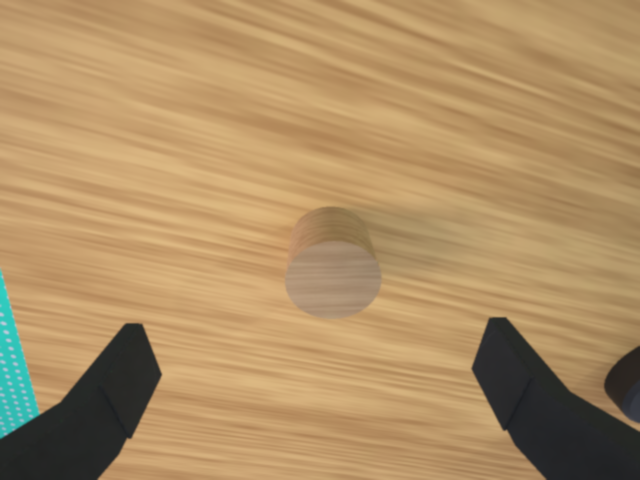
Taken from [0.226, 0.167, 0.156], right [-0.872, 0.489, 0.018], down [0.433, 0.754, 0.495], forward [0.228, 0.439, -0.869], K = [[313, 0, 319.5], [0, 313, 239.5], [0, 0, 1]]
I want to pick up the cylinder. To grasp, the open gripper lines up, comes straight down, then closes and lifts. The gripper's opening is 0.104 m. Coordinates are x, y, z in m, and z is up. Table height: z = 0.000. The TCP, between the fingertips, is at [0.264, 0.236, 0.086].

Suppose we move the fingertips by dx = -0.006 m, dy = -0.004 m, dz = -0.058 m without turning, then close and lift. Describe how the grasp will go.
It's held firmly, and lifts cleanly.

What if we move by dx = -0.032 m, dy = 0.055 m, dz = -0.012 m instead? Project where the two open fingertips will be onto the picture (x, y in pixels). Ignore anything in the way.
[323, 380] and [579, 375]
